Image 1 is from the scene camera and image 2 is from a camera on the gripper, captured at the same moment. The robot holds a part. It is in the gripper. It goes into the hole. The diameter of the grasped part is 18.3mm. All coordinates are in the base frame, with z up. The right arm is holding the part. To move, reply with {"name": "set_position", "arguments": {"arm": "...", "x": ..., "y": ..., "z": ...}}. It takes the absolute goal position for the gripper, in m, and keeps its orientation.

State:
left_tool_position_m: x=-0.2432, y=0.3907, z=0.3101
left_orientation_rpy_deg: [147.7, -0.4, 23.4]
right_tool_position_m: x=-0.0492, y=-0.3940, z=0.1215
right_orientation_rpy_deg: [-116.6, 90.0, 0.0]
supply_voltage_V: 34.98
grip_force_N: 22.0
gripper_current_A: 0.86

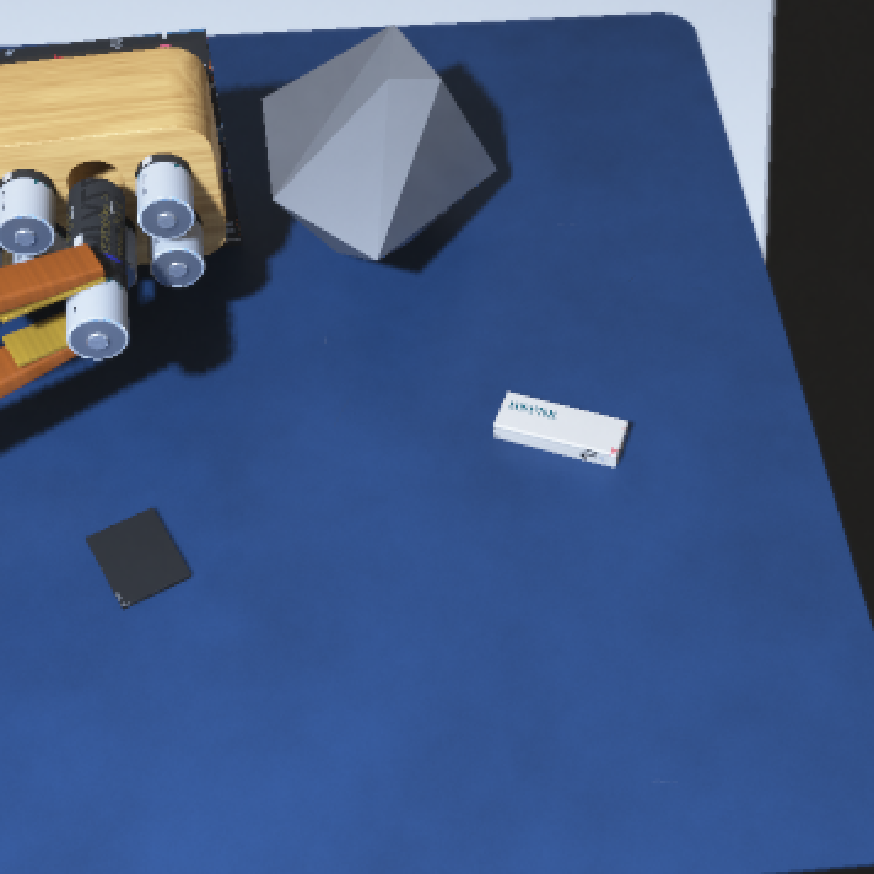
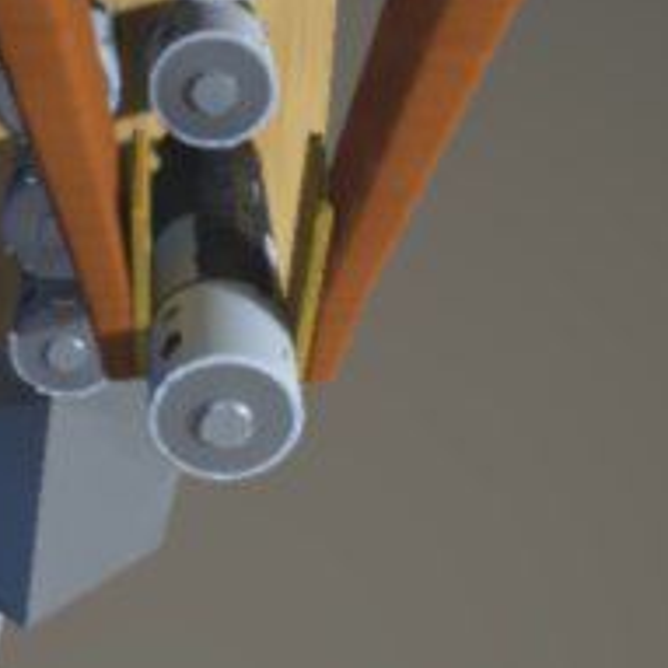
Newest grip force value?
22.0 N
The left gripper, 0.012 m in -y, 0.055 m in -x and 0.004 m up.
{"name": "set_position", "arguments": {"arm": "left", "x": -0.2982, "y": 0.3787, "z": 0.3141}}
